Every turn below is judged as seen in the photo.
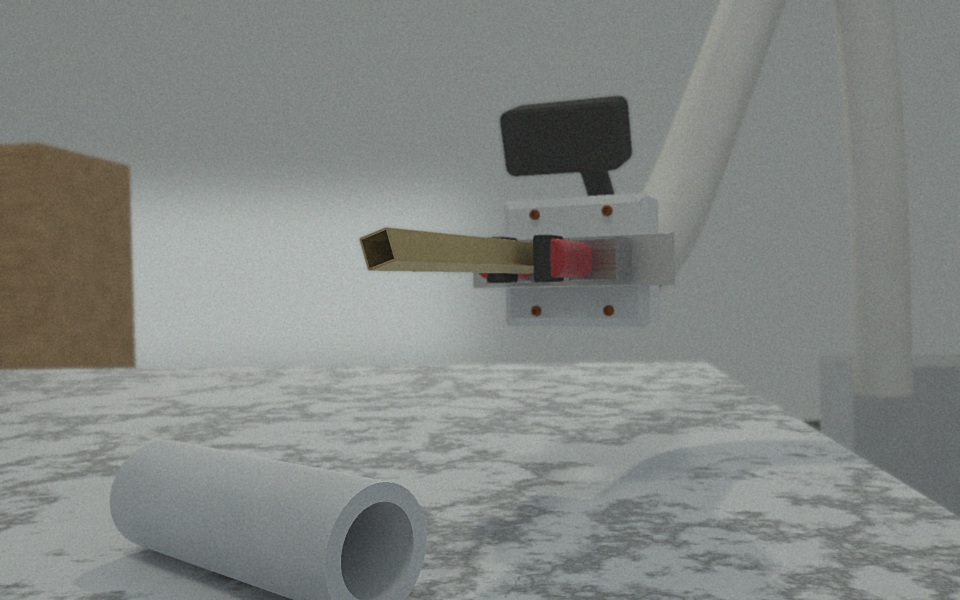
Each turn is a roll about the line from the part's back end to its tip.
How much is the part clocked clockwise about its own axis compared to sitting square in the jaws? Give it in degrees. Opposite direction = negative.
-17

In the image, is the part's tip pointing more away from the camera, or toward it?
Toward
